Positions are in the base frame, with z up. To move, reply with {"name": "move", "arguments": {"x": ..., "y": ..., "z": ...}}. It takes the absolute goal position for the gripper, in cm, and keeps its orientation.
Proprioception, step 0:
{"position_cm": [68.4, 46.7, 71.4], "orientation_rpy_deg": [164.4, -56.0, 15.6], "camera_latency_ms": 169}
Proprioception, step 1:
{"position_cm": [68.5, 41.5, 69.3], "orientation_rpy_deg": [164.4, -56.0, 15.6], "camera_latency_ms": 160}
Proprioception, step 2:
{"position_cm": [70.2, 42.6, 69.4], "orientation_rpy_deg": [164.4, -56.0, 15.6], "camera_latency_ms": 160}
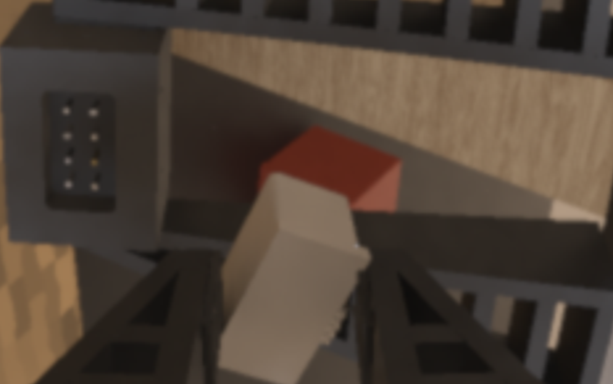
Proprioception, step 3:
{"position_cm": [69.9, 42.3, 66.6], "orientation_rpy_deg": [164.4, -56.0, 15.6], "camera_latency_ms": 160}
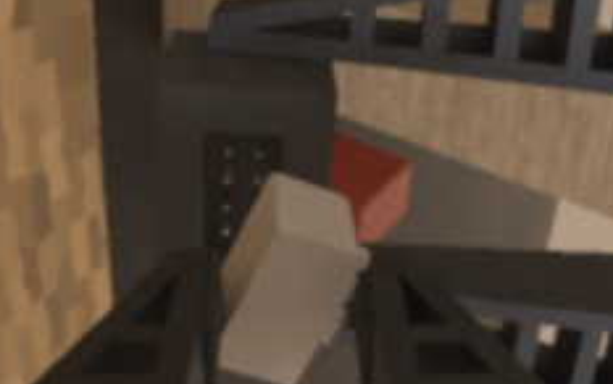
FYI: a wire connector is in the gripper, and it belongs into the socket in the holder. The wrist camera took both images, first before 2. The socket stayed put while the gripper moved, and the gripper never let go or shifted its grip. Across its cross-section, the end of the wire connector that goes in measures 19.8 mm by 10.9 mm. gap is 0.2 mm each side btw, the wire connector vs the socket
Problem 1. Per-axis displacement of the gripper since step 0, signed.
[1.5, -4.4, -4.8]
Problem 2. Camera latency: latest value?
160 ms
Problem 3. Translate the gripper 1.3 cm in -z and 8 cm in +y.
{"name": "move", "arguments": {"x": 69.9, "y": 50.3, "z": 65.3}}
